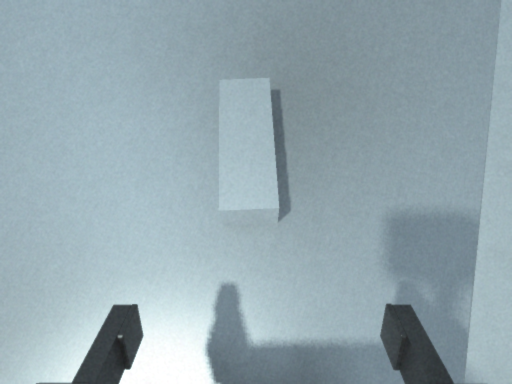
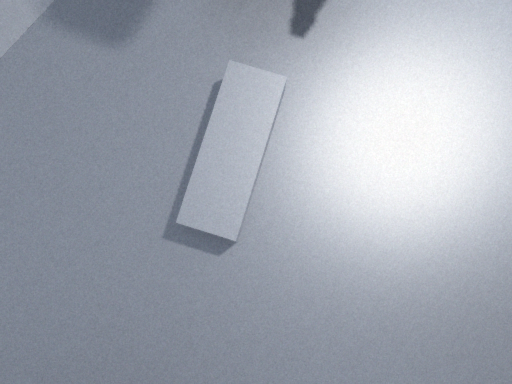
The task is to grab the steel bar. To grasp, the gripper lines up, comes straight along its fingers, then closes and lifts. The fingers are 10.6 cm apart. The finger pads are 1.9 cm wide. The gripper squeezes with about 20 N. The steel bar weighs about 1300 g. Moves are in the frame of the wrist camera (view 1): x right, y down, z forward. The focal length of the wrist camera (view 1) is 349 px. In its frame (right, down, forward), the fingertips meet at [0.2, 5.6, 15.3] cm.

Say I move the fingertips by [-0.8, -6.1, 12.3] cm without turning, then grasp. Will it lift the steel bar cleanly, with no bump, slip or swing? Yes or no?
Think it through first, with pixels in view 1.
Open fingertips: [181, 186] and [315, 185]
Their height above the table: 1.5 cm
Way in: clear.
The fingers overlap it by 3.1 cm from their tips.
Width at the pads: 4.4 cm
Once gripped, the pads press on it head-on.
Weight: about 1300 g
Center of mass: [247, 148]
That's more twist than the pads can resist.
Answer: No
